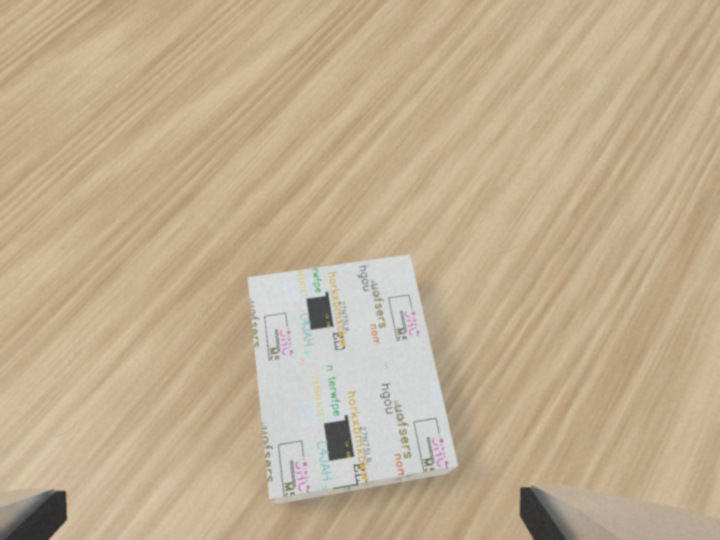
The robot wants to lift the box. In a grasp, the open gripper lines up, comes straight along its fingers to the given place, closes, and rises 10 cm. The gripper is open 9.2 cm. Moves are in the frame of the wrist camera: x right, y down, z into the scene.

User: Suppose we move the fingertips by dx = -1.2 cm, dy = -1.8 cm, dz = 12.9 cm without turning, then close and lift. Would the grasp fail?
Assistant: Yes

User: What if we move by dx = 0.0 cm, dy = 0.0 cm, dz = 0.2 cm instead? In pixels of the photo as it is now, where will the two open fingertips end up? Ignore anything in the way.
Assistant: (71, 501) and (516, 497)

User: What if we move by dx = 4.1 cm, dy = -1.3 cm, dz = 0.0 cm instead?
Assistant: (268, 438) and (716, 435)
